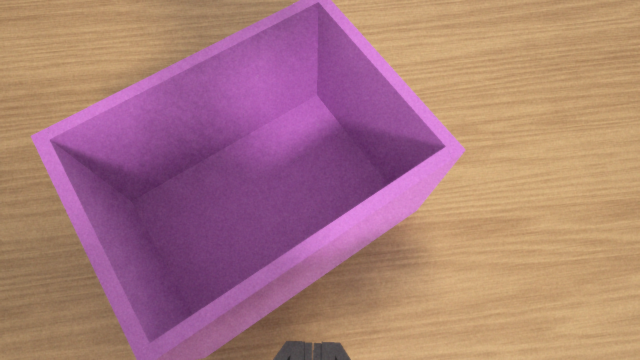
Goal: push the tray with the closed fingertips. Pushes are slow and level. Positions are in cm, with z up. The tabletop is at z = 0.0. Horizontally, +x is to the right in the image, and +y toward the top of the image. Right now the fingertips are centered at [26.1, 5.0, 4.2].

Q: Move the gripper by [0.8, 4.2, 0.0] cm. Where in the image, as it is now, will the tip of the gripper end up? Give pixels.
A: [339, 206]

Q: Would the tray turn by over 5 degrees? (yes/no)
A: yes
